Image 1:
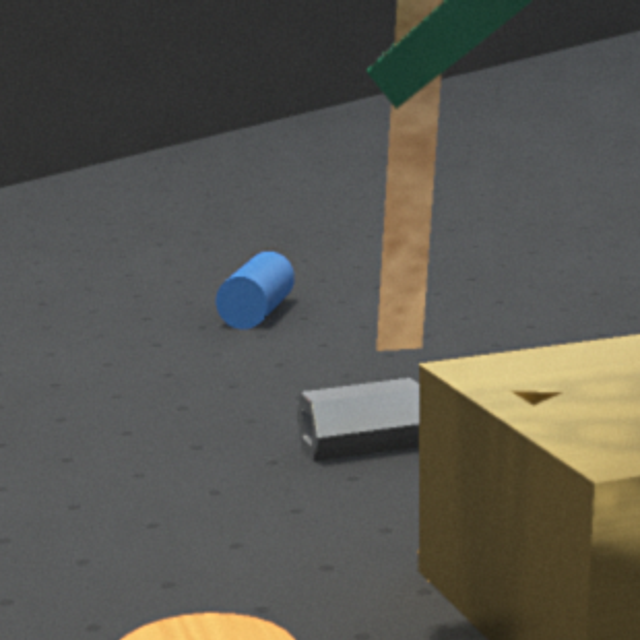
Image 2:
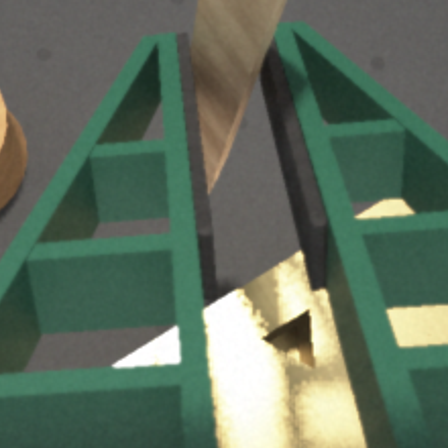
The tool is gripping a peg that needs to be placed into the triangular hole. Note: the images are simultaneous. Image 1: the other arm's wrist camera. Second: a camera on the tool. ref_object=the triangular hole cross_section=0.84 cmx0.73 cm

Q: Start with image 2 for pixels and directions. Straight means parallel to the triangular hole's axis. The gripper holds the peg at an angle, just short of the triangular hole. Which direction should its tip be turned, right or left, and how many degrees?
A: Right, 3 degrees
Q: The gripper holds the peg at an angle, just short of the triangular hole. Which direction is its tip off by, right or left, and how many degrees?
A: Left, 3 degrees
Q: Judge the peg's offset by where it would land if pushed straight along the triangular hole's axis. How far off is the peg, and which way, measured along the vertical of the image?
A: 20.5 mm toward the top
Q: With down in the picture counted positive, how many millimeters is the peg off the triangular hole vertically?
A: -20.5 mm
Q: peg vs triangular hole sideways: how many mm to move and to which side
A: 12.3 mm, right
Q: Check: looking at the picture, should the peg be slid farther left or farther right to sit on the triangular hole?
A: Farther right
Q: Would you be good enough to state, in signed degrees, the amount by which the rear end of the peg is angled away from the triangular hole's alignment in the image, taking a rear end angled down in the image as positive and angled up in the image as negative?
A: +3°
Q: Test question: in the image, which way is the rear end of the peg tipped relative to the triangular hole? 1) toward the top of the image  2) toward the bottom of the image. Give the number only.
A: 2
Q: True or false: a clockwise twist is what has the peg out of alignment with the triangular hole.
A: True
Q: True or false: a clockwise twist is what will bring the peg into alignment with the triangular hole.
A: False
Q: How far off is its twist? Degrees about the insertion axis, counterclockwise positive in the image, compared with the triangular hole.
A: -27
